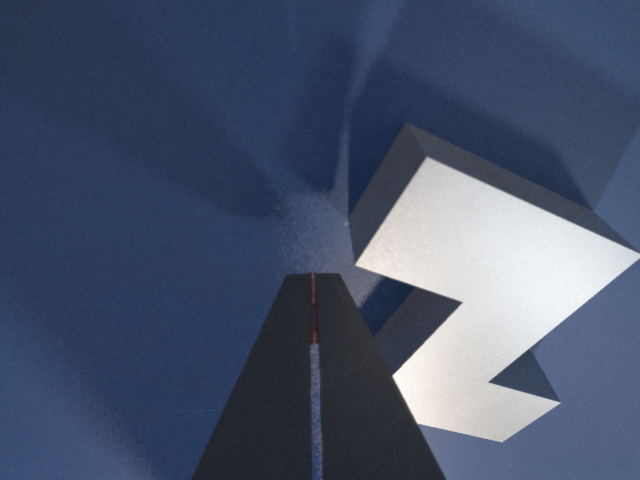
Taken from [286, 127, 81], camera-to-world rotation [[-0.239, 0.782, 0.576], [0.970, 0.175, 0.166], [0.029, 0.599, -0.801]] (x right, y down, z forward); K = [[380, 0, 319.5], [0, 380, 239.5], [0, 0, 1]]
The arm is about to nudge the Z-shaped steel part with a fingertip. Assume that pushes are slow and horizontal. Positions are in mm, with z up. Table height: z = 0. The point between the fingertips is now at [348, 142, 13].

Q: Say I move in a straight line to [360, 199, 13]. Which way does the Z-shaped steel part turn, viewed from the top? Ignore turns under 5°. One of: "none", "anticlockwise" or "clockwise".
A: none
